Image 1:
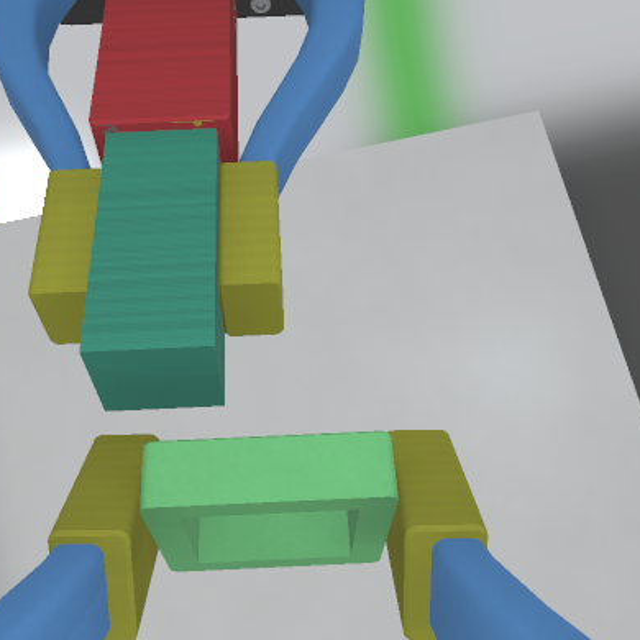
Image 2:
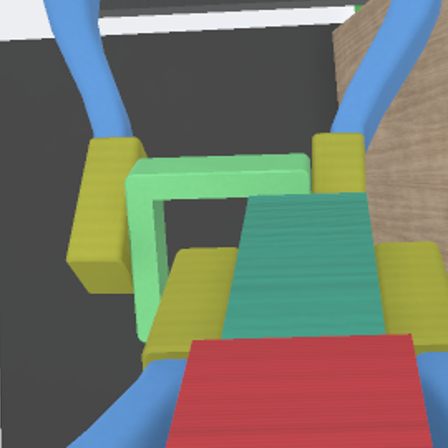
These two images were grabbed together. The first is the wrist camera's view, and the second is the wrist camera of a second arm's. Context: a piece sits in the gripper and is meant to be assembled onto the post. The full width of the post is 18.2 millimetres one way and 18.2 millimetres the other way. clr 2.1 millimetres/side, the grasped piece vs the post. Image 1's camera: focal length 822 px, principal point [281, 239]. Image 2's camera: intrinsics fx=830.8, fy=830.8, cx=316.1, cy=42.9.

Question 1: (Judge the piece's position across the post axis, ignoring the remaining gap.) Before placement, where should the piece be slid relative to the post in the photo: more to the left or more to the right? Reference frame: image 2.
It should be slid more to the right.

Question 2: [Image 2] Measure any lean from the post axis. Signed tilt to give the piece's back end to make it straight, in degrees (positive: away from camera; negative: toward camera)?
-2°

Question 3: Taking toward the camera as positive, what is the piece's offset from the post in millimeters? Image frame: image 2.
-10.5 mm

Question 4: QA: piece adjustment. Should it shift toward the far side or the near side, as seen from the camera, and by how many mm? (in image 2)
Near side, 10.5 mm

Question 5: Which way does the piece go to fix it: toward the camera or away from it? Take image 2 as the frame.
Toward the camera, 10.5 mm.
